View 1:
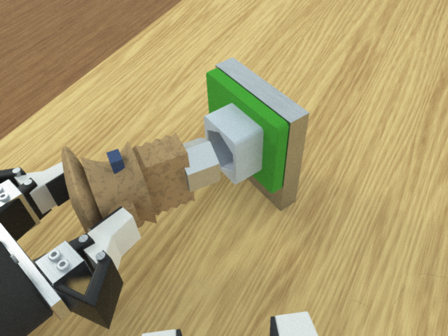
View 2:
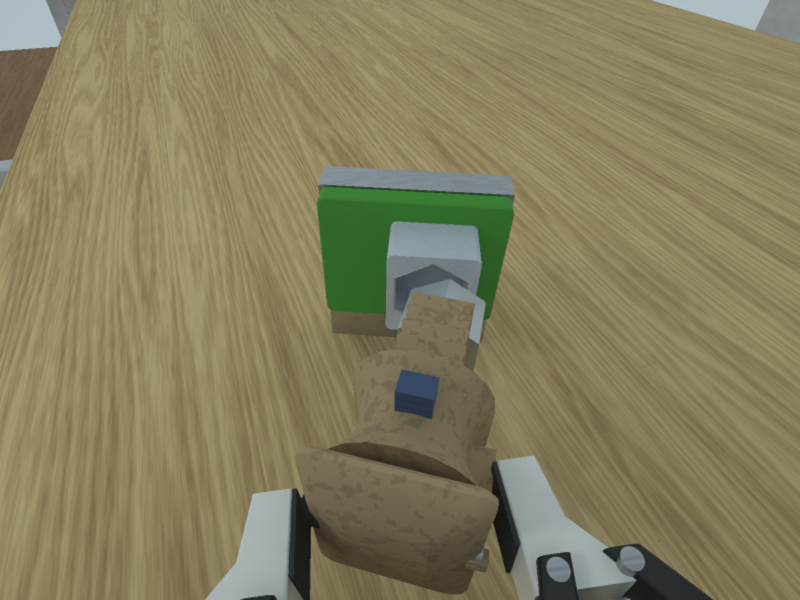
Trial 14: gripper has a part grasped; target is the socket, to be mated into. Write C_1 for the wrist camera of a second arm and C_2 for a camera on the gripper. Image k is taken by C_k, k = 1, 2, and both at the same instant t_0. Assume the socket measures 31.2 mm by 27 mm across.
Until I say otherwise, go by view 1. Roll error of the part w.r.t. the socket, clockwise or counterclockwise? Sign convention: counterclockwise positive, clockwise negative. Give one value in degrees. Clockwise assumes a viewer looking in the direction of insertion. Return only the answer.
1
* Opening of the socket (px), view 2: (430, 297)
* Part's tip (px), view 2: (446, 309)
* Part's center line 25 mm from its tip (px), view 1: (173, 172)

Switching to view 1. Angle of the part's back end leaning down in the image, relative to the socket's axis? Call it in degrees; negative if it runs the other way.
-8

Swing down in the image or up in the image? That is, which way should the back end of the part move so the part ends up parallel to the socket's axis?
Down
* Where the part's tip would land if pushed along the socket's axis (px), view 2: (446, 290)
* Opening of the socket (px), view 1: (220, 151)
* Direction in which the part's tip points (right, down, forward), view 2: [0.25, -0.66, 0.71]
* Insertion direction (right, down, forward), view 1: [0.81, -0.45, 0.38]

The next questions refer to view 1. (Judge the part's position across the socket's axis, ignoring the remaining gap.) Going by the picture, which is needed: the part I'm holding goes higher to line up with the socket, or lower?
higher

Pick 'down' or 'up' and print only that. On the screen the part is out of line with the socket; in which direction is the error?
down
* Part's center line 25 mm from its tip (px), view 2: (433, 362)

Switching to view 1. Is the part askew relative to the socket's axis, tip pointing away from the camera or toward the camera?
Toward
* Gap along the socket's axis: 10 mm
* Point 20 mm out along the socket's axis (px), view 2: (429, 336)
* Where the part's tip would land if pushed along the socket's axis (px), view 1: (224, 151)
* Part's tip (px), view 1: (211, 158)

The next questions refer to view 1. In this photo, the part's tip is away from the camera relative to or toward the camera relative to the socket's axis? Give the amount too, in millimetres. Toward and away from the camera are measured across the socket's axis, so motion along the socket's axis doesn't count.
Toward, 7 mm

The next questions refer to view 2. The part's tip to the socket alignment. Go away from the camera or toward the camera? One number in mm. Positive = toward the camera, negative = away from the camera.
-4
